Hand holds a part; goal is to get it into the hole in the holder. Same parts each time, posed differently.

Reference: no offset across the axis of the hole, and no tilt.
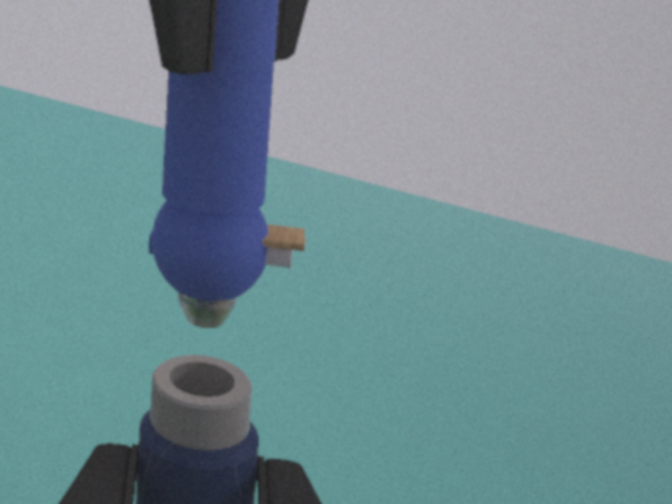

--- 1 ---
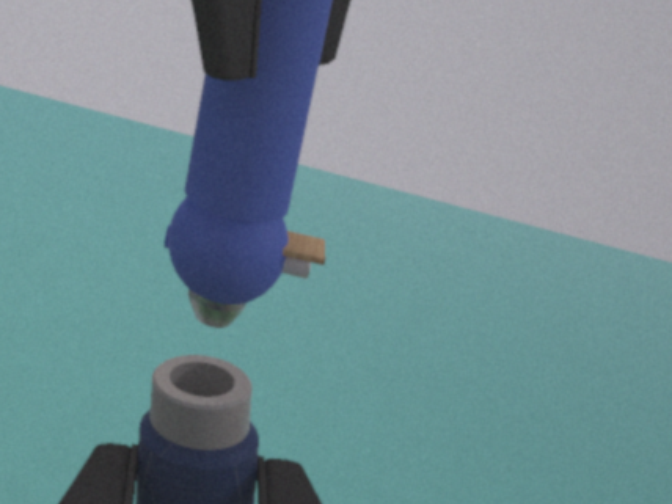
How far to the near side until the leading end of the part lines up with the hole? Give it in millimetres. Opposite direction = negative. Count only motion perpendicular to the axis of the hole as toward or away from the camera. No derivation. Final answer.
-1
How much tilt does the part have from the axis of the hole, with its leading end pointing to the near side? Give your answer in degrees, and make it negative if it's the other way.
-4
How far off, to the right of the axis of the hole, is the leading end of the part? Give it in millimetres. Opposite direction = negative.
1
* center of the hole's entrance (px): (201, 378)

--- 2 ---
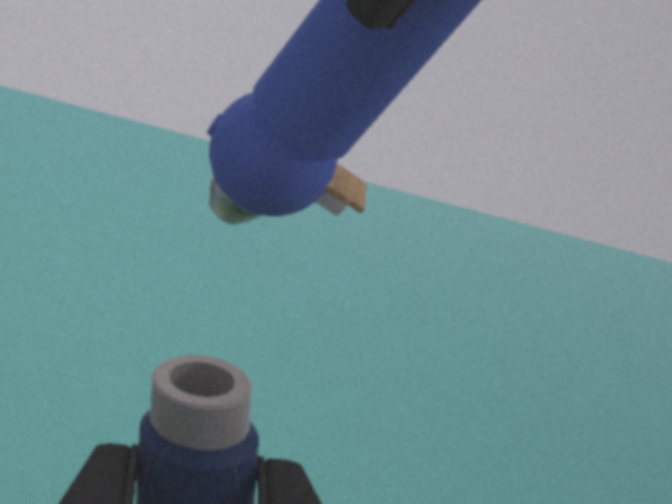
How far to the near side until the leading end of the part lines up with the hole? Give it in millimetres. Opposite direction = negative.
-1
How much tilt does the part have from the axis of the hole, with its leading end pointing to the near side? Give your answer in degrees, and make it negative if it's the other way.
-21
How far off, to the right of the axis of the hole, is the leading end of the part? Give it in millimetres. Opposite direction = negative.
2
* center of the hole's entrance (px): (201, 378)
